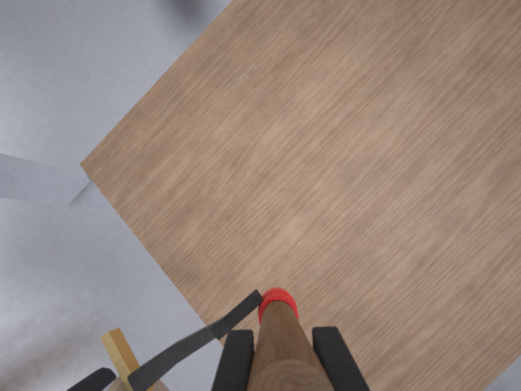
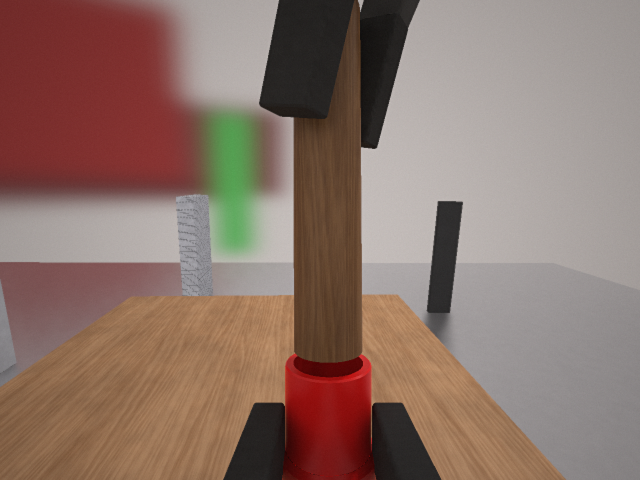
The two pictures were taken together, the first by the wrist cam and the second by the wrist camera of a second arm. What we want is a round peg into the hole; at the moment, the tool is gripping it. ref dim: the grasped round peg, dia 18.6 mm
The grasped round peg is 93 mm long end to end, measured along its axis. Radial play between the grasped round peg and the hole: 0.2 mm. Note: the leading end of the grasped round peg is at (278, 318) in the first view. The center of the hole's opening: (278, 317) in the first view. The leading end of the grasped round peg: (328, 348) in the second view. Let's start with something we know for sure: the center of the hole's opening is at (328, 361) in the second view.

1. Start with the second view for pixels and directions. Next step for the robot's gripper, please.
It's lined up and straight, so push it straight in.
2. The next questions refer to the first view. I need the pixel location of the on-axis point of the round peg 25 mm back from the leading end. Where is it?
(280, 329)
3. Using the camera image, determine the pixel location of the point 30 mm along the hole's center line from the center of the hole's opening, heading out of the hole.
(280, 330)
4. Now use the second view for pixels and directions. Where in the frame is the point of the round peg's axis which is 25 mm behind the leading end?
(327, 257)
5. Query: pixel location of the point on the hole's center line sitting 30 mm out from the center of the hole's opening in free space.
(328, 251)
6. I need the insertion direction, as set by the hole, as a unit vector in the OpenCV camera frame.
[0.00, 1.00, -0.02]
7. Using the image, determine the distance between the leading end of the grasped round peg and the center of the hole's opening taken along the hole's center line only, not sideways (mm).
3.4
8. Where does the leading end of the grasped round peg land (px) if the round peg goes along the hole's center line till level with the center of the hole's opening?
(328, 361)
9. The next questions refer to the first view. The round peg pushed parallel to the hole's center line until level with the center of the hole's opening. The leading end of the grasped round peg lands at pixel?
(278, 317)
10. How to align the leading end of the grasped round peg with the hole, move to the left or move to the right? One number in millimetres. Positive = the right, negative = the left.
0.0
